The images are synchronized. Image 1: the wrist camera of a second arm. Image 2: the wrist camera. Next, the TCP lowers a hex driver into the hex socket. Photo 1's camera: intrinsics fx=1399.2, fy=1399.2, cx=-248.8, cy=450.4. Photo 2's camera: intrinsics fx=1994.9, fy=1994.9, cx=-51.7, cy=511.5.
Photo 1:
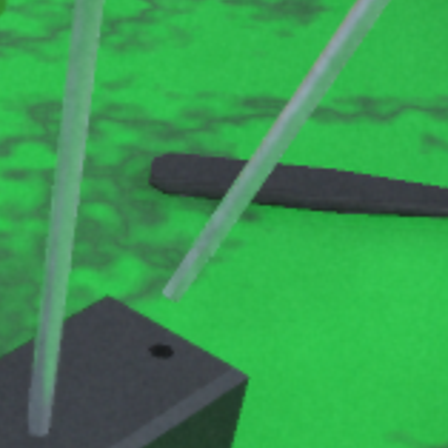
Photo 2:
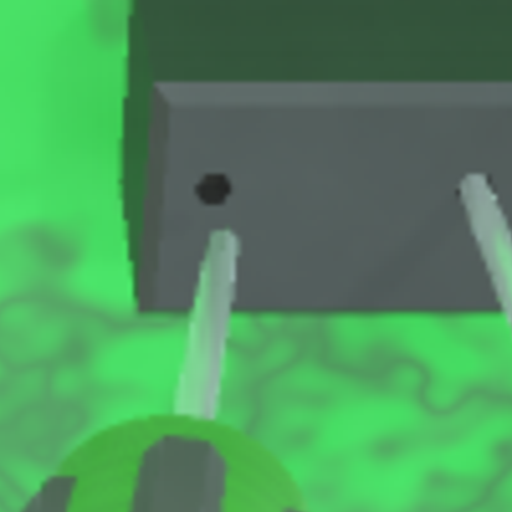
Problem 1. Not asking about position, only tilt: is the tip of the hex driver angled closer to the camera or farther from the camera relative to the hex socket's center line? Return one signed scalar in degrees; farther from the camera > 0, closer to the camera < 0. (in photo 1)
1
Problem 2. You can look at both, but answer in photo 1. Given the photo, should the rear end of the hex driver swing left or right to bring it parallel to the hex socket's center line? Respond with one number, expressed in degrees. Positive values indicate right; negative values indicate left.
-19
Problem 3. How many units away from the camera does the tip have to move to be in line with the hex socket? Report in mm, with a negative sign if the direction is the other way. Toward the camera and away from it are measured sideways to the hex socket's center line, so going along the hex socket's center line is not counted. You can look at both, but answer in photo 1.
-0.2
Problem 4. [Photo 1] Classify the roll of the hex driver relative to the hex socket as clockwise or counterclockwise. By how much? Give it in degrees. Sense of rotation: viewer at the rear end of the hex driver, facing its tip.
Hard to tell from this view: somewhere between 2° clockwise and 36° counterclockwise. I'd look again from closer, or from another side.
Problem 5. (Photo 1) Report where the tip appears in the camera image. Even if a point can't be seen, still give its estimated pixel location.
[171, 295]
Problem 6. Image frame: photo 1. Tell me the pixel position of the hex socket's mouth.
[161, 351]
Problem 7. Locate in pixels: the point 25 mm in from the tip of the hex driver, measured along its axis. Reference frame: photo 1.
[254, 174]
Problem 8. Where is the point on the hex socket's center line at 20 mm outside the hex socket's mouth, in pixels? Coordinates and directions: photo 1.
[180, 249]
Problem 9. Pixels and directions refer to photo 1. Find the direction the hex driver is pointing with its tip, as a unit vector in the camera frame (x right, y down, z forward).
[-0.27, 0.63, 0.73]
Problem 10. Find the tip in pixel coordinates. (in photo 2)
[222, 243]
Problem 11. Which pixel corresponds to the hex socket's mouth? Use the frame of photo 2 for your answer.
[213, 189]
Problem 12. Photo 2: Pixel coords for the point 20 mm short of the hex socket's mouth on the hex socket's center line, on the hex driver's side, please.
[233, 287]
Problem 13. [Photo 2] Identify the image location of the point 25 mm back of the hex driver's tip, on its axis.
[211, 310]
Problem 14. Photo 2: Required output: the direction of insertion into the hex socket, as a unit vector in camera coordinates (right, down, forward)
[0.00, -0.64, 0.77]
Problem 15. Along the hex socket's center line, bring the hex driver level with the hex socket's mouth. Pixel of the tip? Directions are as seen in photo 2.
[212, 190]
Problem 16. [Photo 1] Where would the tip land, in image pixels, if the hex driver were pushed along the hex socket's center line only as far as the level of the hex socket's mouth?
[161, 350]
